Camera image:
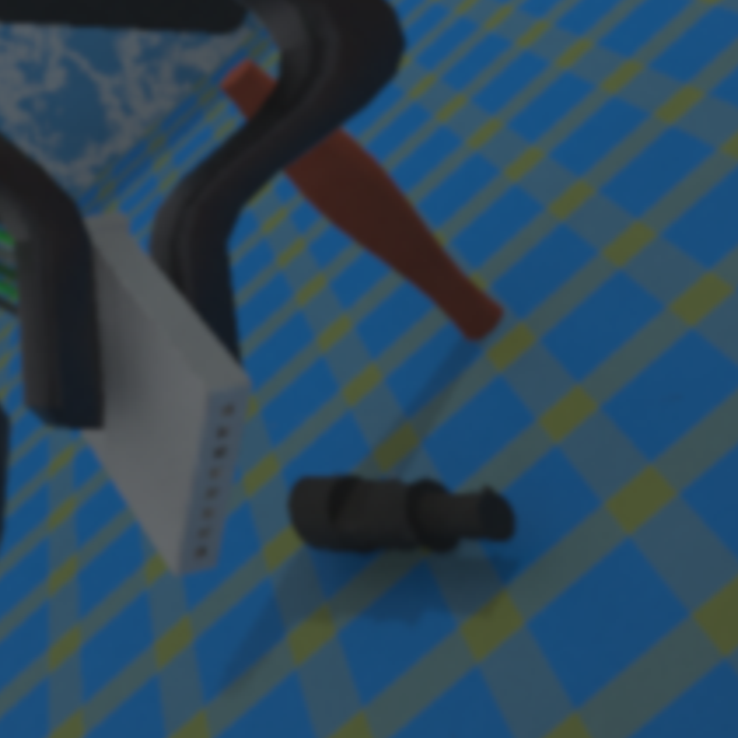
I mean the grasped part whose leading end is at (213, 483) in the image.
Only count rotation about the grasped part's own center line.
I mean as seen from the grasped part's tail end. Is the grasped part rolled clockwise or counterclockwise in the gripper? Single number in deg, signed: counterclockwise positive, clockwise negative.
-5
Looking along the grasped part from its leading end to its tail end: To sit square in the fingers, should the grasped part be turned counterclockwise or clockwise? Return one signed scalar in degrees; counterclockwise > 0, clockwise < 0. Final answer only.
-5
